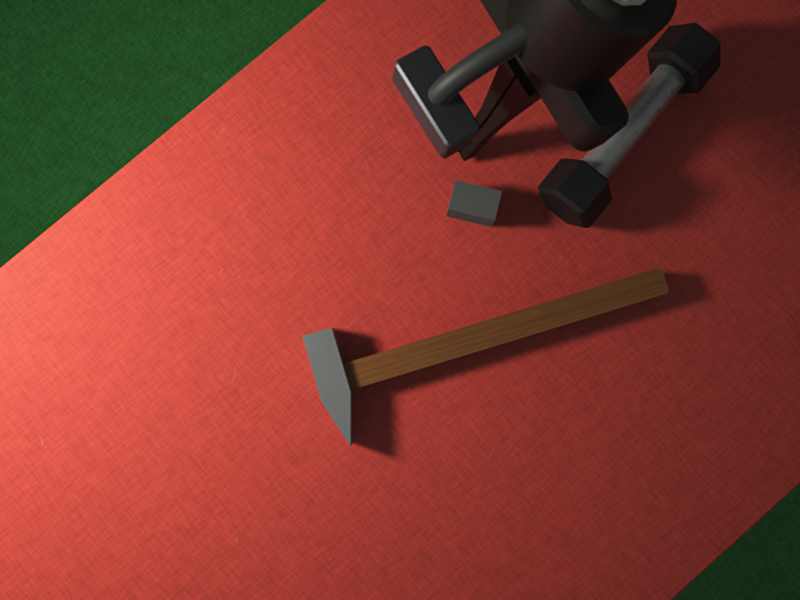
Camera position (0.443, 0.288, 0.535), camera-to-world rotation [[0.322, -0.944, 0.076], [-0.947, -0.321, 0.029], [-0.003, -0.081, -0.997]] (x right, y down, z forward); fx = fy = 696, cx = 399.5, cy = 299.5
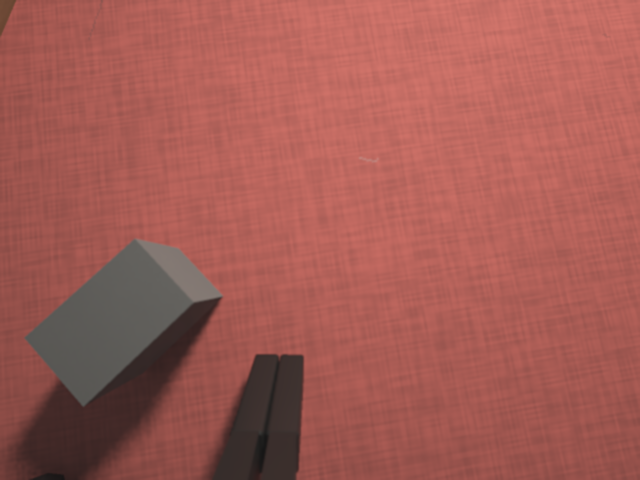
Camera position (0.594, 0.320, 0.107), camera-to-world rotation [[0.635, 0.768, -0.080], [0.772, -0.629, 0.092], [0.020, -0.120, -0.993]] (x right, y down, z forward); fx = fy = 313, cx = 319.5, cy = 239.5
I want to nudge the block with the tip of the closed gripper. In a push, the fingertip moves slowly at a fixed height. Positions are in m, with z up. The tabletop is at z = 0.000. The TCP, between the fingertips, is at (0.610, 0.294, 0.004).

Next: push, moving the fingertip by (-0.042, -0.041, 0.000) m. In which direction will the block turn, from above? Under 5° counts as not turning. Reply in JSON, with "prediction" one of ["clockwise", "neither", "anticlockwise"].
{"prediction": "clockwise"}

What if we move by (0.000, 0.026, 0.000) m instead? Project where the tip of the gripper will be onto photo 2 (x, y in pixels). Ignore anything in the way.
(343, 315)

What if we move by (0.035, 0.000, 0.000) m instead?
(352, 462)

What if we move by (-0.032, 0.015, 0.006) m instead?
(252, 259)

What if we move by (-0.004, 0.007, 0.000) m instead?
(290, 344)
